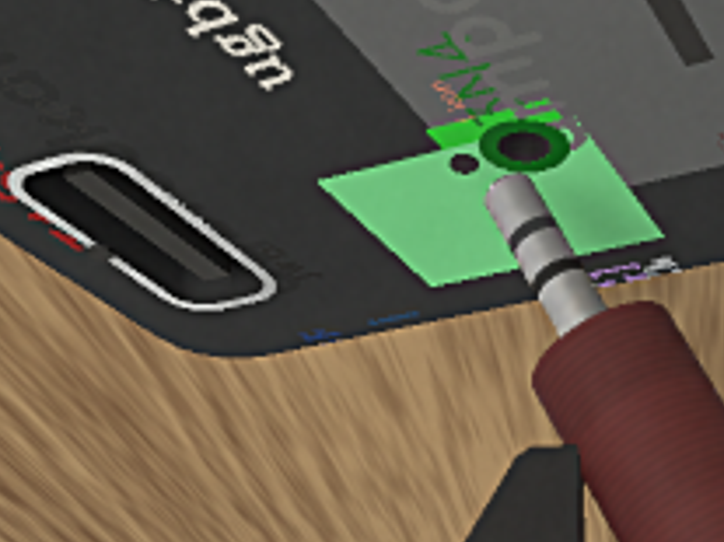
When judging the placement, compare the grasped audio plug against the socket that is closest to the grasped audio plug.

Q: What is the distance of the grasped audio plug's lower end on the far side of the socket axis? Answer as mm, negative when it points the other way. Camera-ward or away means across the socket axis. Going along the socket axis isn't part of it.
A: -2.8
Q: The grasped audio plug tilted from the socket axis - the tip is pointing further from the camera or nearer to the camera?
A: further
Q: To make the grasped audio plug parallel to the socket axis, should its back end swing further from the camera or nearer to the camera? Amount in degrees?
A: further, 4.8°
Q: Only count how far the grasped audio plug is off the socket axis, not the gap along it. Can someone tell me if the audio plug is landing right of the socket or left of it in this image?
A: It's landing left of it.
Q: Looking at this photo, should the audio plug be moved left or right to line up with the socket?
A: It should be moved right.
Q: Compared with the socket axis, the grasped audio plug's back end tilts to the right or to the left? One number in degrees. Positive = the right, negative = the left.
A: 26.8
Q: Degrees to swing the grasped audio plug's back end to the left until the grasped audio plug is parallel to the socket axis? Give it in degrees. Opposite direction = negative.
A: 26.8
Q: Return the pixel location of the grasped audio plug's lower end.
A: (504, 186)
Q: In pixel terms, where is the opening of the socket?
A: (524, 146)
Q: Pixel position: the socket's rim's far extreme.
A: (524, 161)
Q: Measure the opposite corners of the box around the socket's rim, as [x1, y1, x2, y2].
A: [497, 131, 551, 162]
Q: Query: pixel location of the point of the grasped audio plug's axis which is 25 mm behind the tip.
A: (685, 495)
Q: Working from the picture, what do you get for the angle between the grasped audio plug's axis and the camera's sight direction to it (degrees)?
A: 57.0°
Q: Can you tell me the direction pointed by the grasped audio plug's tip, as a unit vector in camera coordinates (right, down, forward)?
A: [-0.46, -0.81, 0.37]
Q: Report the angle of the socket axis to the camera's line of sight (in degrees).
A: 56.0°
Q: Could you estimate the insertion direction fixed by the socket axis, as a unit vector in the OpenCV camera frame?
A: [-0.01, -0.93, 0.38]
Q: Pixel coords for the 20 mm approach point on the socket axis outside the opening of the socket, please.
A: (518, 411)
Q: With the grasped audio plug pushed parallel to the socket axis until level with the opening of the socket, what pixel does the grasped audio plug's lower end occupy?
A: (506, 122)
